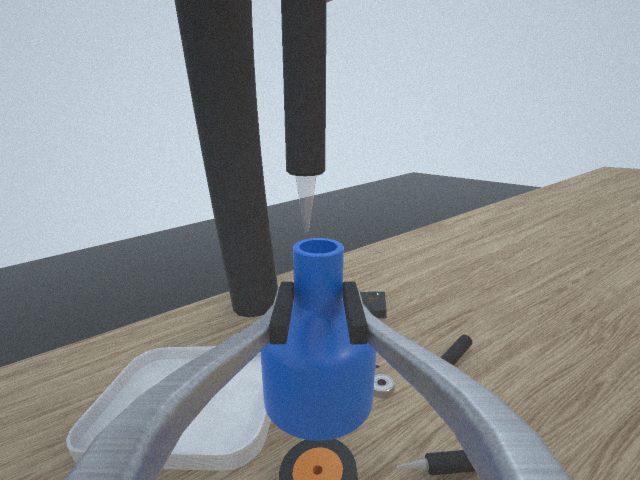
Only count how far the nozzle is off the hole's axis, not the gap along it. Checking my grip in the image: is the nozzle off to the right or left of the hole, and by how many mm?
Left, 5 mm
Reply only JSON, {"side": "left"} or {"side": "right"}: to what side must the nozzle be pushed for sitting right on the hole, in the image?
{"side": "right"}
